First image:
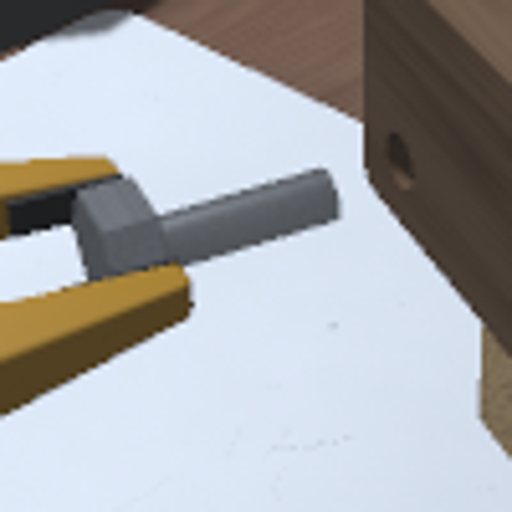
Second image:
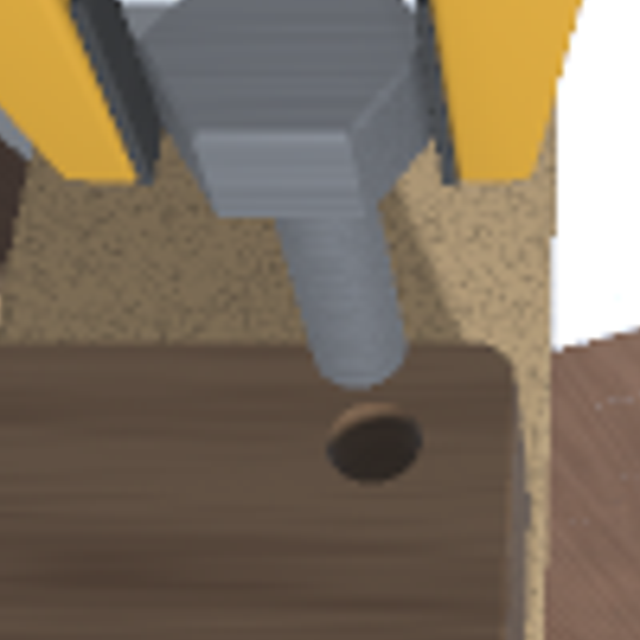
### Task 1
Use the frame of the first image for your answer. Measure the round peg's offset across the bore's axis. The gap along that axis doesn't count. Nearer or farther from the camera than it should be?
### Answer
farther
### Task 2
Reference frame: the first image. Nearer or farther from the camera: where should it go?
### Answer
nearer
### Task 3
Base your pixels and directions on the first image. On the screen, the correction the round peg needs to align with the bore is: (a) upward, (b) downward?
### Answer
(a) upward
